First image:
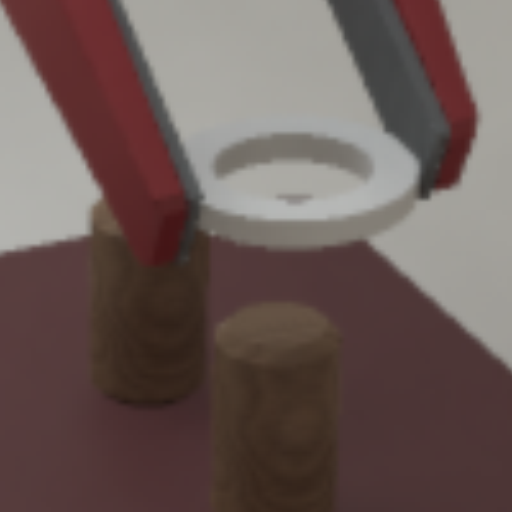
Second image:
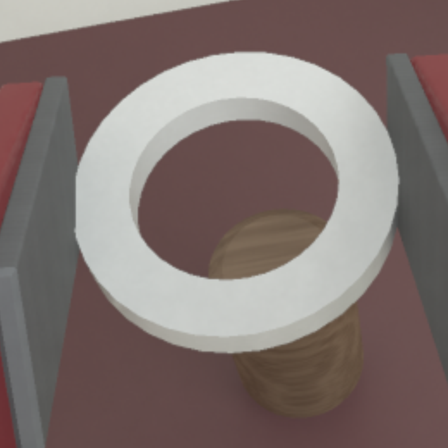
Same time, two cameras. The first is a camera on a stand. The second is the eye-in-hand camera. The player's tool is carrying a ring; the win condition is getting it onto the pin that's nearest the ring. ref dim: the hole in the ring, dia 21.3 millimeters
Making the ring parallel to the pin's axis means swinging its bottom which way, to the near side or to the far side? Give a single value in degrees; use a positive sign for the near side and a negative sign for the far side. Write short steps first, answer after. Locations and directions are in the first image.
If it were straight, the ring would be seen about 65° from end-on
It's seen about 65° from end-on
Its back end leans 65 - 65 = 0°
Final answer: 0

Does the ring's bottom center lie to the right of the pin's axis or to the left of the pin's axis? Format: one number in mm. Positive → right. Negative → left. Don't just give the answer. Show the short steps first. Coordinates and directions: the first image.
Bottom at (292, 195), pin at (278, 323)
Gap along the axis ≈ 17.9 mm
Pushed straight on, it lands at (288, 314)
Its miss has a component of 10.2 px right
Scale that way ≈ 7.45 px/mm
Offset = 10.2 / 7.45 = 1.4 mm
Final answer: 1.4

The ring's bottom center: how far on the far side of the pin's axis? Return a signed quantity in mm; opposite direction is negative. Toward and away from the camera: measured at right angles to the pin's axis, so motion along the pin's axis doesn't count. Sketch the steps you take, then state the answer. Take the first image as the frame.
The first image: bottom at (292, 195), pin at (278, 323)
The second image: bottom at (238, 205), pin at (278, 264)
Let g be the gap along the axis, d the offset away from the first image's camera, and s the offset to the right in the first image
s ≈ 1.4 mm
In the first image it looks 17.2 mm out along the axis: 0.89 g + 0.45 d = 17.2
In the second image it looks 6.9 mm out along the axis: 0.47 g - 0.76 d + 0.45 s = 6.9
Solving: g = 17.9 mm, d = 2.8 mm
Final answer: 2.8

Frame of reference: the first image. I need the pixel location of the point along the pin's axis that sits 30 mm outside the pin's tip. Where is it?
(284, 120)

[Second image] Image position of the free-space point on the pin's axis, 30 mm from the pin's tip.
(244, 122)

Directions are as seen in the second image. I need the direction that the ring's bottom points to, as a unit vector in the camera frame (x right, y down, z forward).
[0.12, 0.52, 0.85]

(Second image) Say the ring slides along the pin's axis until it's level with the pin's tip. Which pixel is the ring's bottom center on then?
(259, 281)

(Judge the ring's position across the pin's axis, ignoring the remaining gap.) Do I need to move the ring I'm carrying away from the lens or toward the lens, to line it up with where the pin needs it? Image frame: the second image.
I need to move it away from the lens.

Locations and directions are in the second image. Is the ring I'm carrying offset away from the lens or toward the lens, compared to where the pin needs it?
It's offset toward the lens.

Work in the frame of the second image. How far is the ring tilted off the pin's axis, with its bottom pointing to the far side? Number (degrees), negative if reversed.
0

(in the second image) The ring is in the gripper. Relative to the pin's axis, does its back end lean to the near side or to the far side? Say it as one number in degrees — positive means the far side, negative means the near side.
0
